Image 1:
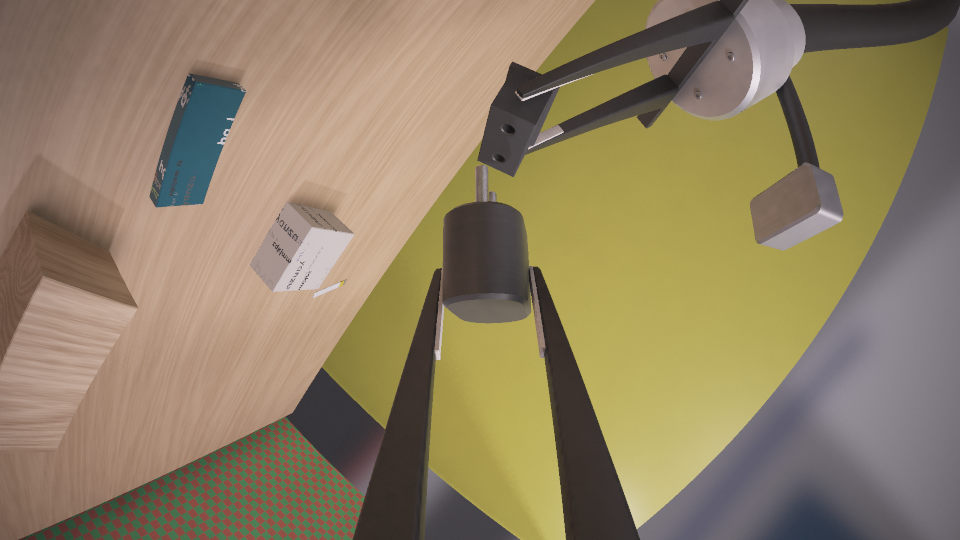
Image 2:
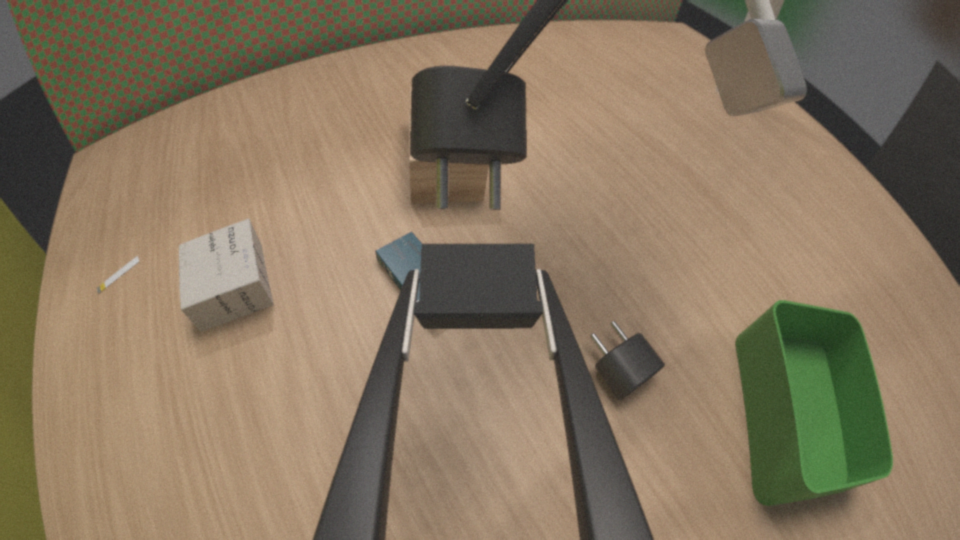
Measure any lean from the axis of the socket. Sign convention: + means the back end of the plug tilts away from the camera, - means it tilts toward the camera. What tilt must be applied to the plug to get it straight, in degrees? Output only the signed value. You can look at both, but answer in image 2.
+25
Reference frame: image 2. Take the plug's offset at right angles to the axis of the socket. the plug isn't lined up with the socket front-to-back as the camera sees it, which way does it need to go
back, away from the camera
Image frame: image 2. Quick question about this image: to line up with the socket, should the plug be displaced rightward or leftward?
It should be displaced rightward.
